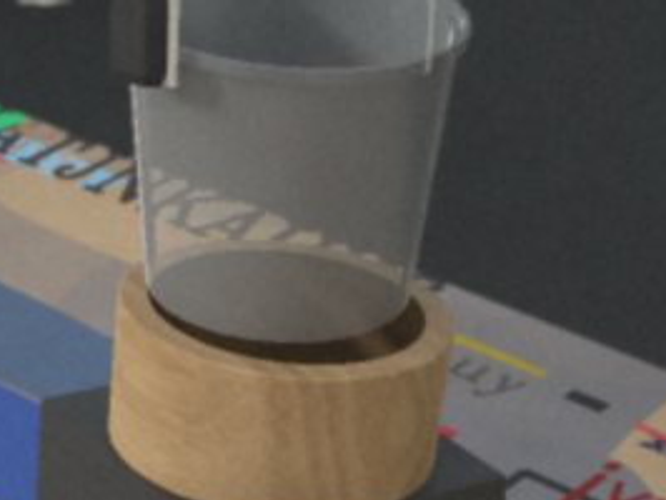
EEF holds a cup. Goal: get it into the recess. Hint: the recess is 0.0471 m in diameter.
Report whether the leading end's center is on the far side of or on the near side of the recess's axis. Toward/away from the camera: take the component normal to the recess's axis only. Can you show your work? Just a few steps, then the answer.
Leading end at (278, 281), recess at (288, 304)
Gap along the axis ≈ 3.0 mm
Pushed straight in, it lands at (276, 298)
Its miss has a component of 4.9 px to the far side
Scale that way ≈ 2.36 px/mm
Offset = 4.9 / 2.36 = 2.1 mm
So: Far side
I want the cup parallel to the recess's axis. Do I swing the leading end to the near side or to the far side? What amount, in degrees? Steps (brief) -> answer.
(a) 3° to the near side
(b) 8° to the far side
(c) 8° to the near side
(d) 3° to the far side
Leading end at (278, 281)
30 mm back along its center line: (288, 112)
If it were straight, that would be at (297, 110)
The difference has a component of 2.7 px to the near side
At about 2.0 px/mm, that's 2.7 / 2.0 = 1.4 mm
Its back end leans asin(1.4 / 30) = 3° that way, so its leading end points to the far side
So: a
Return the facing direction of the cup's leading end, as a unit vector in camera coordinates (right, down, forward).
[-0.08, 0.83, 0.55]
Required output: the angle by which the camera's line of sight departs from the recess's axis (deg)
67°
